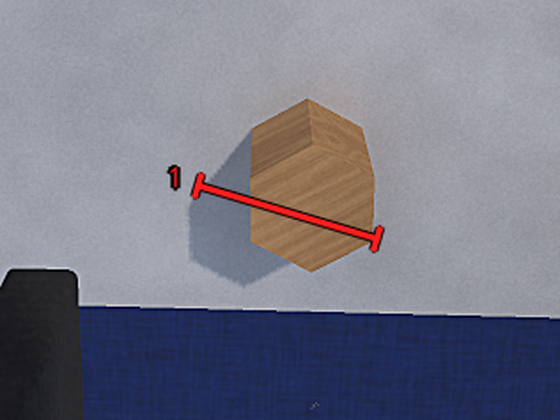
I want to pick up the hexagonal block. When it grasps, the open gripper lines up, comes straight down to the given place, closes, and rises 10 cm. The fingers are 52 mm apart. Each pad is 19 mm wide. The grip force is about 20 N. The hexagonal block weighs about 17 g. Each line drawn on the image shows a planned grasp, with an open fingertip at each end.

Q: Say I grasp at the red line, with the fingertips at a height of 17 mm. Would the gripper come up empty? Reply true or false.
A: false
